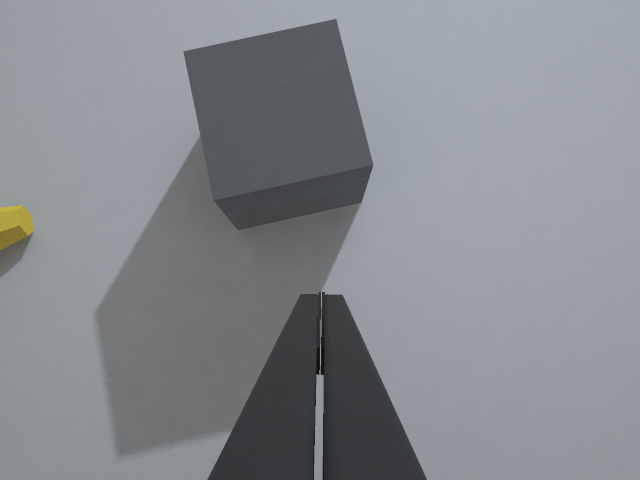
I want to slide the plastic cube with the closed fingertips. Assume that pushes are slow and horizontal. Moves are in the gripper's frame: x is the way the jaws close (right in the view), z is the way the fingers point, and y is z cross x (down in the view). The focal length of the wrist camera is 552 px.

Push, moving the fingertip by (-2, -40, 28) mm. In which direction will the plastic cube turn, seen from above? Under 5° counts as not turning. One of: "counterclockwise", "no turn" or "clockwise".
counterclockwise

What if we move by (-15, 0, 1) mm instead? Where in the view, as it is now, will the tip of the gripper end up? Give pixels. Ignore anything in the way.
(260, 301)

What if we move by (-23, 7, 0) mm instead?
(232, 325)

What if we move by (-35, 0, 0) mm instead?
(182, 301)
